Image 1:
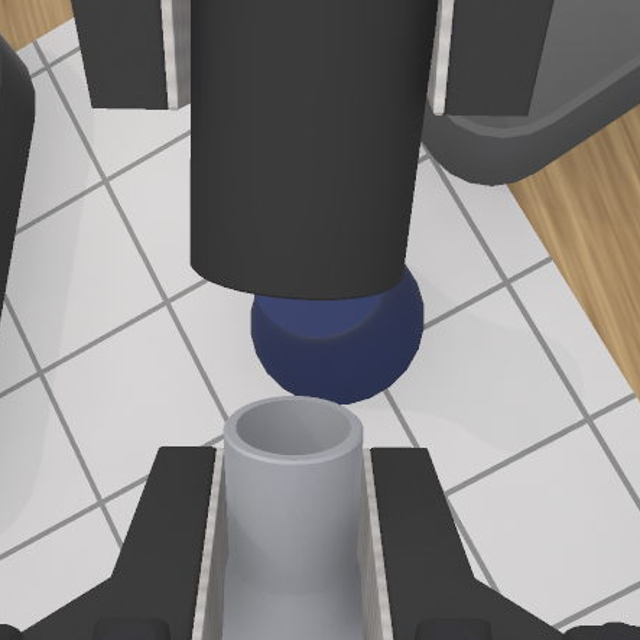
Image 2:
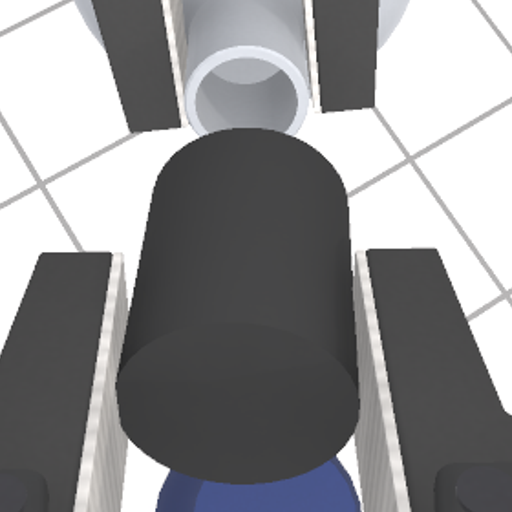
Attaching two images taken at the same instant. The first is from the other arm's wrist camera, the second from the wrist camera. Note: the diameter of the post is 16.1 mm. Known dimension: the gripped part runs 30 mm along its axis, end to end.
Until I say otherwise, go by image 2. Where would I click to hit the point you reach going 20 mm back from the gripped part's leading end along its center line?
x=241, y=330

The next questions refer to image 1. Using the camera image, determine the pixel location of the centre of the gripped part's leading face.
x=296, y=268

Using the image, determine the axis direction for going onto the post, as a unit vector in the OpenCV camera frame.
[0.00, 0.87, 0.49]

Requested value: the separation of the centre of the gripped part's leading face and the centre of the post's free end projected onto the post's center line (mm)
17.1

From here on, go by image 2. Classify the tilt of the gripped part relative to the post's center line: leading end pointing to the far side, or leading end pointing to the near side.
near side

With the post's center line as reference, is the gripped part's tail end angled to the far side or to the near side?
far side

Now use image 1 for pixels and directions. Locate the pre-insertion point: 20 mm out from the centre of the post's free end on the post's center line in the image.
x=294, y=253

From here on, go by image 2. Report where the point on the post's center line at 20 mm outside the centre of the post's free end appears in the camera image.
x=248, y=193

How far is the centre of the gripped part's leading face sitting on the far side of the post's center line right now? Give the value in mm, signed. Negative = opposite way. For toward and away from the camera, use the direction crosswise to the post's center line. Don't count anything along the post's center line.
4.2

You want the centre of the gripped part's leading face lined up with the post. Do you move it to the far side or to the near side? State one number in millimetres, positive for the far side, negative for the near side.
-4.2

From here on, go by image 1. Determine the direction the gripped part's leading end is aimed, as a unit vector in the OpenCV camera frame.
[-0.07, 0.89, 0.45]

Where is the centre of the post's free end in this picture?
x=293, y=425

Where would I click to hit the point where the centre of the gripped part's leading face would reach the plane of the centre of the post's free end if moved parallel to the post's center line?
x=295, y=409

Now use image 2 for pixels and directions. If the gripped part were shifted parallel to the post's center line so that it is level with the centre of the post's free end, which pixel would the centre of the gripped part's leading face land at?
x=248, y=131

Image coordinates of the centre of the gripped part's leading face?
x=250, y=208

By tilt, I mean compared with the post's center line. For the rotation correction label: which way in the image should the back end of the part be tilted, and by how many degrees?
Right, 3°

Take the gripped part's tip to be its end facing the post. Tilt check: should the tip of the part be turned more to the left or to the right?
left

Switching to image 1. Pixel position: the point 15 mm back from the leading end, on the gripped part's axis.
x=306, y=120

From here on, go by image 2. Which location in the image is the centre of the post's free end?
x=246, y=103
